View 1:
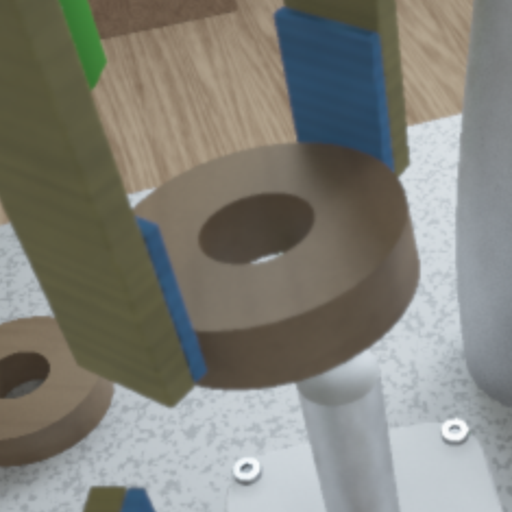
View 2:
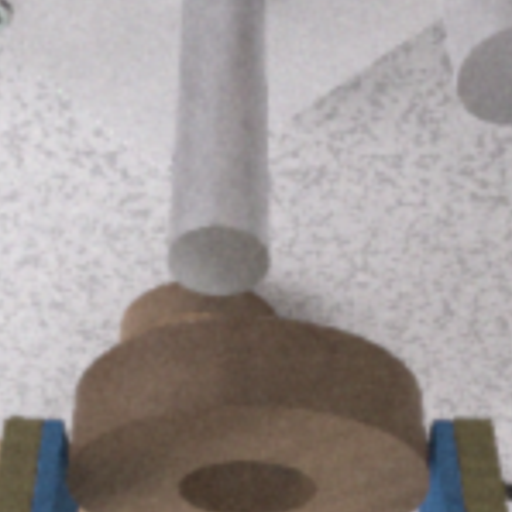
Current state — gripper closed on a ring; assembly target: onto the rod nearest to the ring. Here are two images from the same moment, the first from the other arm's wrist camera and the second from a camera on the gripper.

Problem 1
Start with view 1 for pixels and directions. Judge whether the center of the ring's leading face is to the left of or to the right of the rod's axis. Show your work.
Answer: Leading end at [277, 288], rod at [337, 373]
Gap along the axis ≈ 18.9 mm
Pushed straight on, it lands at [298, 378]
Its miss has a component of 38.8 px to the left
Scale that way ≈ 6.6 px/mm
Offset = 38.8 / 6.6 = 5.9 mm
Final answer: Left
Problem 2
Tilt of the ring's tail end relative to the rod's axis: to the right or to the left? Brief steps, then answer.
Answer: Leading end at [277, 288]
10 mm back along its center line: [257, 230]
If it were straight, that would be at [263, 232]
The difference has a component of 5.9 px to the left
At about 7.69 px/mm, that's 5.9 / 7.69 = 0.8 mm
Its tail end leans asin(0.8 / 10) = 5° that way, so its leading end points to the right
Final answer: Left
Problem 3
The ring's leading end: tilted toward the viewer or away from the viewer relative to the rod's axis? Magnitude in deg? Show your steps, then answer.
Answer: Leading end at [277, 288]
10 mm back along its center line: [257, 230]
If it were straight, that would be at [263, 232]
The difference has a component of 4.0 px away from the viewer
At about 4.81 px/mm, that's 4.0 / 4.81 = 0.8 mm
Its tail end leans asin(0.8 / 10) = 5° that way, so its leading end points toward the viewer
Final answer: 5° toward
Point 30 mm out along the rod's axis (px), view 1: [307, 220]
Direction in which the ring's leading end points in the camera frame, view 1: [0.13, 0.70, 0.70]
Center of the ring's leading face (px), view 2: [247, 407]
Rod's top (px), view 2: [218, 261]
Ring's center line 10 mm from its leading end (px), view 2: [247, 486]
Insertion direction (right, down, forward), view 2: [0.01, -0.78, 0.63]
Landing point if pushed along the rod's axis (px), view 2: [247, 285]
